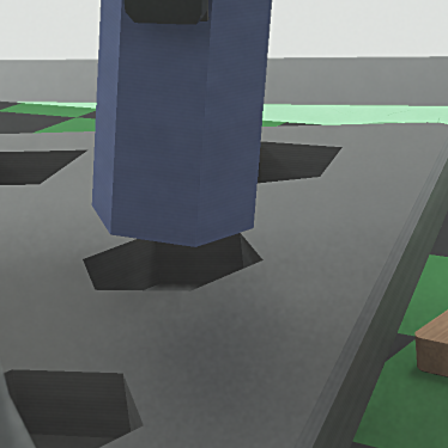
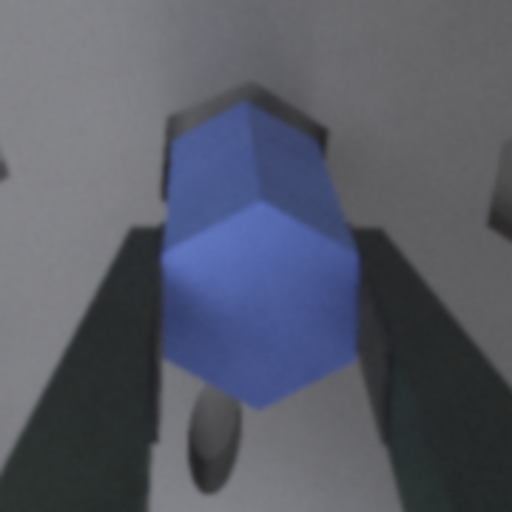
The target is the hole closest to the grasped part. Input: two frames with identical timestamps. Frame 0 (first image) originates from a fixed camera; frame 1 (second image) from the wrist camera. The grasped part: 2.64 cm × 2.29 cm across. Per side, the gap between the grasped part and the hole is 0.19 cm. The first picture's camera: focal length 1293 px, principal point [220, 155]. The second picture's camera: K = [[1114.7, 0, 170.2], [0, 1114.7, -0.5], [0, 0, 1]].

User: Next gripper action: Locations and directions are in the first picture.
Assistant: Tilt the grasped part's back end 10 degrees to the left and 3 degrees further from the camera, pivoting on its leading end. Twist it 5 degrees clockwise, as seen from its back end. Then push it straight in.
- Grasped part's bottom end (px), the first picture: [171, 216]
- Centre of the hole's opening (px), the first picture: [170, 259]
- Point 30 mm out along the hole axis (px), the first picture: [148, 76]
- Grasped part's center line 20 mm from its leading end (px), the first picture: [179, 94]
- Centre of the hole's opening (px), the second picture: [243, 165]
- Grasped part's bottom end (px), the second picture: [244, 181]
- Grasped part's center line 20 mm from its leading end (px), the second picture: [249, 226]
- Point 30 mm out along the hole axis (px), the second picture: [251, 266]
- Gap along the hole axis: 7.2 mm
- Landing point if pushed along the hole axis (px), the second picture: [242, 159]
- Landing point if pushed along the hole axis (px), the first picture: [176, 259]
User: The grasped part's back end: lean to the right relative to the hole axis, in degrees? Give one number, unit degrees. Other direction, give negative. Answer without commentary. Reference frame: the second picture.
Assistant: 1
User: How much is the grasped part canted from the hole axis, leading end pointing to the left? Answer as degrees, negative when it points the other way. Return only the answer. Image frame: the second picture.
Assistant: 1
